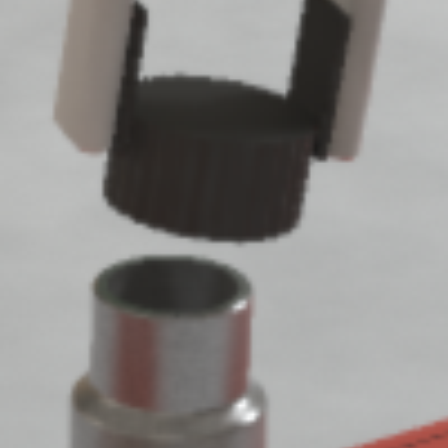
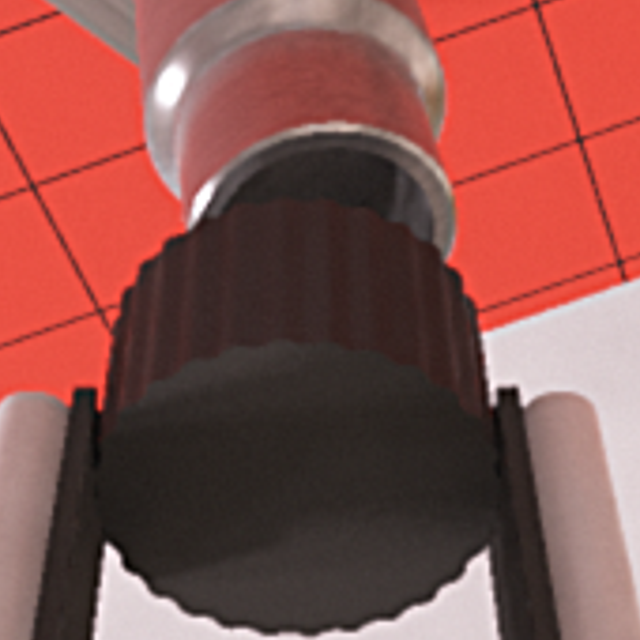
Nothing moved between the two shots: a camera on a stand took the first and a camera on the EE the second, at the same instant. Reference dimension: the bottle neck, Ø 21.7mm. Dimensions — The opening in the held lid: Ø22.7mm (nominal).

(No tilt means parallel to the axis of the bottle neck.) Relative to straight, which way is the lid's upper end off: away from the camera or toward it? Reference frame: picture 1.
Its upper end is off away from the camera.

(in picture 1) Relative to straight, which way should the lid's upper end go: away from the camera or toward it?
Its upper end should go toward the camera.

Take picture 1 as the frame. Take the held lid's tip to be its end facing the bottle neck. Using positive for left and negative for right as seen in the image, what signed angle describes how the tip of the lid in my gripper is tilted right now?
7°

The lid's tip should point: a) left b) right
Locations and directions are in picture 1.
b

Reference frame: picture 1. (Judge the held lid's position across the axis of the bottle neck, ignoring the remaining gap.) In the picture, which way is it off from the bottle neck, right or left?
right

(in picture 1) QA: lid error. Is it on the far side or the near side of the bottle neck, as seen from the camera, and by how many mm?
Far side, 1.1 mm

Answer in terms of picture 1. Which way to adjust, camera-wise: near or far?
Near.
